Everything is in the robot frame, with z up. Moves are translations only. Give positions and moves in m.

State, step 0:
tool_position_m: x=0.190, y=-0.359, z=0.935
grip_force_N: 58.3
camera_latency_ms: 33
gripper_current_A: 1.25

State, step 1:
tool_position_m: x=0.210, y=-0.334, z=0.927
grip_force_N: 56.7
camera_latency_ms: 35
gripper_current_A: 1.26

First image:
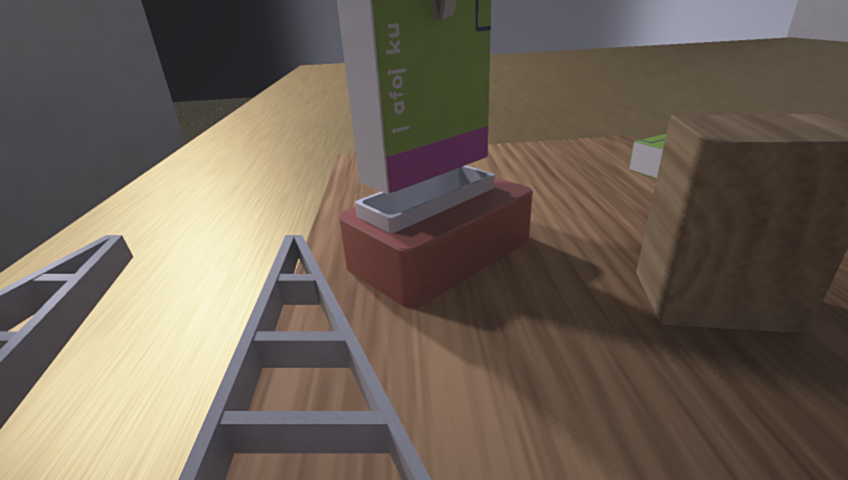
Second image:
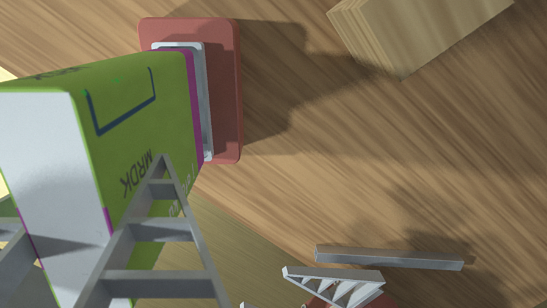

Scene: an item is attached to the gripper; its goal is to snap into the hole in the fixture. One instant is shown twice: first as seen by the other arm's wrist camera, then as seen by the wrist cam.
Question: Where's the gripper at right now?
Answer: x=0.210, y=-0.334, z=0.927
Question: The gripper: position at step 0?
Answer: x=0.190, y=-0.359, z=0.935
